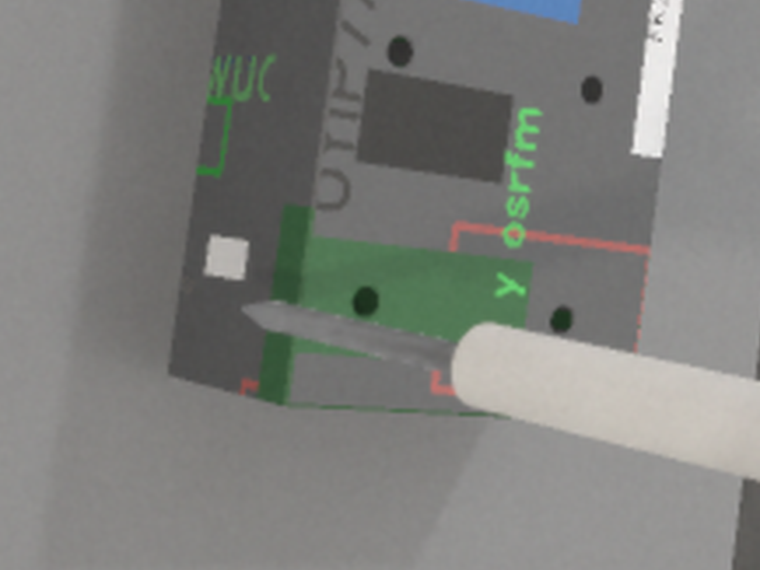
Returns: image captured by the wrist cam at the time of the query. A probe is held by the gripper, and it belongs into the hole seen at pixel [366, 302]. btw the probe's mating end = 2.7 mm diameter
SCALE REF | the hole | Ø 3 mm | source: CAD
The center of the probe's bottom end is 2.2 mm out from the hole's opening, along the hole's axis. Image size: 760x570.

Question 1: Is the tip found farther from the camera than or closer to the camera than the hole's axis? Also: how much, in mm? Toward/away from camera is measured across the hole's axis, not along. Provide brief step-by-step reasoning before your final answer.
Tip at [242, 308], hole at [366, 302]
Gap along the axis ≈ 2.2 mm
Pushed straight in, it lands at [230, 306]
Its miss has a component of 132.1 px closer to the camera
Scale that way ≈ 8.94 px/mm
Offset = 132.1 / 8.94 = 14.8 mm
=> closer, 14.8 mm
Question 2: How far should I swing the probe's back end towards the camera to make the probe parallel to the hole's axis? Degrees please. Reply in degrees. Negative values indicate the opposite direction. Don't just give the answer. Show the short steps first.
If it were straight, the probe would be seen about 30° from end-on
It's seen about 37° from end-on
Its back end leans 37 - 30 = 7° farther from the camera, so its tip points closer to the camera
=> 7
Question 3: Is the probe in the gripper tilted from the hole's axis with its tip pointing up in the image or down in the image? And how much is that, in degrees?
up, 1°
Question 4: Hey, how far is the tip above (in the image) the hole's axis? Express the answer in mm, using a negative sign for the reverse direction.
-2.8
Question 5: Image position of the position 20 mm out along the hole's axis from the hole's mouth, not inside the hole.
[487, 324]
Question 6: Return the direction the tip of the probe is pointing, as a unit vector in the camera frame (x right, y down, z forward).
[-0.76, -0.09, 0.65]
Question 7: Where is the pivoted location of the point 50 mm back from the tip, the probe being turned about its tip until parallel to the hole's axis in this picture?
[581, 377]
